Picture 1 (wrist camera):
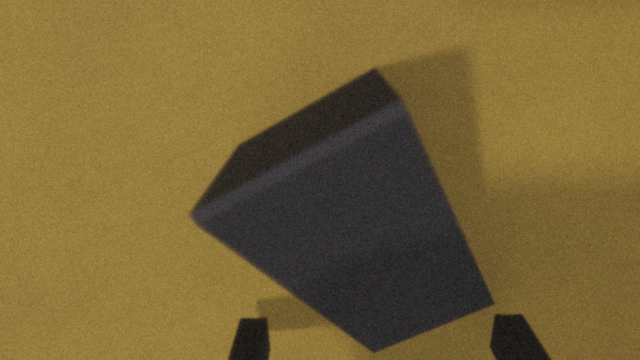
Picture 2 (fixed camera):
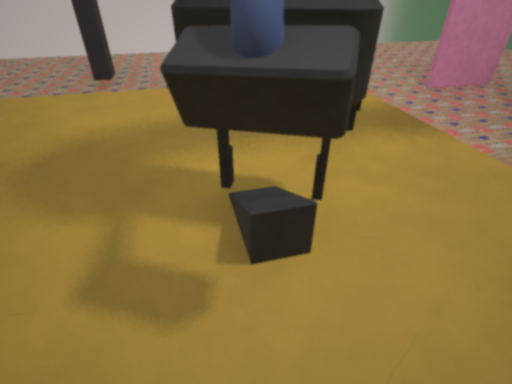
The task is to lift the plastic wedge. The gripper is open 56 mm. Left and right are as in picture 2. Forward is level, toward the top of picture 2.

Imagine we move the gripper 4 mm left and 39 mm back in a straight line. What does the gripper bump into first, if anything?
The plastic wedge
